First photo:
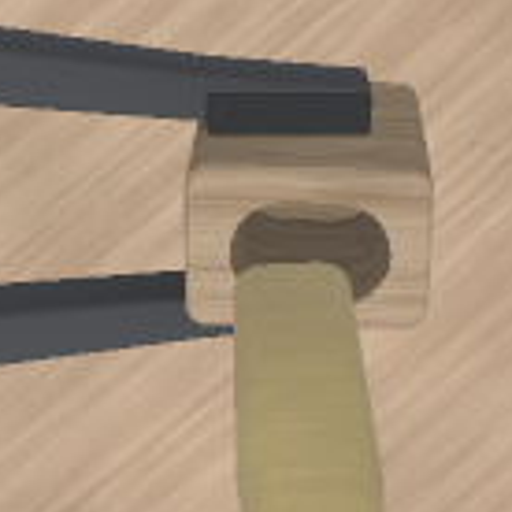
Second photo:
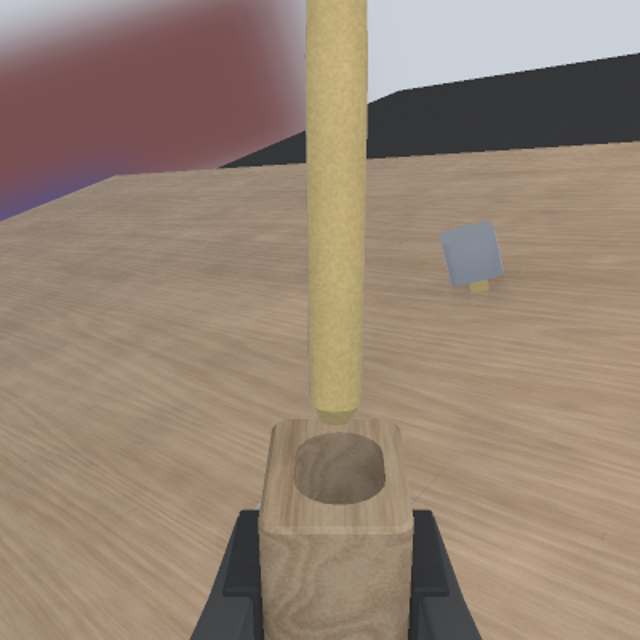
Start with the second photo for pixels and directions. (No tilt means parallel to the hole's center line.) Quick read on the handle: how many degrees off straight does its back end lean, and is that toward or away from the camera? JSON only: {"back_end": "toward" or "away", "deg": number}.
{"back_end": "away", "deg": 3.0}
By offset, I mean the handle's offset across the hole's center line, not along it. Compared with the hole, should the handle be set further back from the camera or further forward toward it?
Further back
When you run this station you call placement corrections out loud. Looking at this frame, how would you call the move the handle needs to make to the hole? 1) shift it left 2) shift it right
2
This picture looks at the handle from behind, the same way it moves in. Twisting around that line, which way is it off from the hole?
Counterclockwise.
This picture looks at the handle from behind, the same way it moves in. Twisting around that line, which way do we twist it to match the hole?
Clockwise.
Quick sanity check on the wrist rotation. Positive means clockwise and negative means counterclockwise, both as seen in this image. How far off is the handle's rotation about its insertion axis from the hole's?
-2.8°
